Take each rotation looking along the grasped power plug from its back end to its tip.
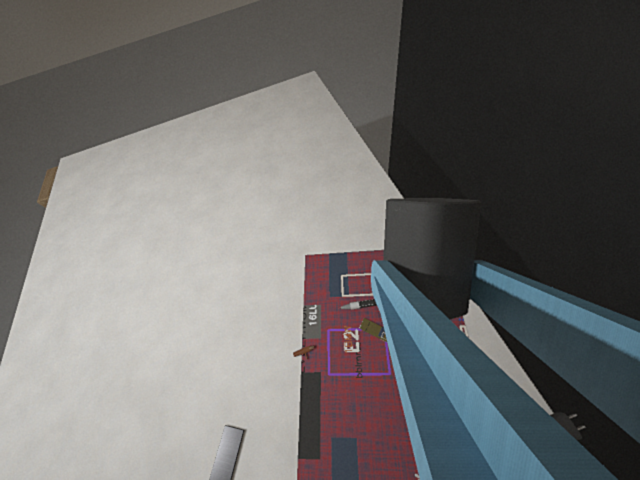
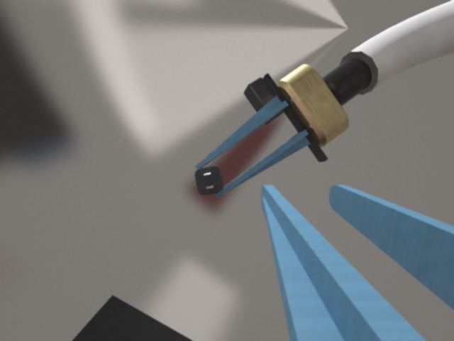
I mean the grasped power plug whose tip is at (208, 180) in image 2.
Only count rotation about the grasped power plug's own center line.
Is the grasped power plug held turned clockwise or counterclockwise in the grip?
Counterclockwise
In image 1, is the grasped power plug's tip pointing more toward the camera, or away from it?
Away
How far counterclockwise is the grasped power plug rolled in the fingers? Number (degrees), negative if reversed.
24
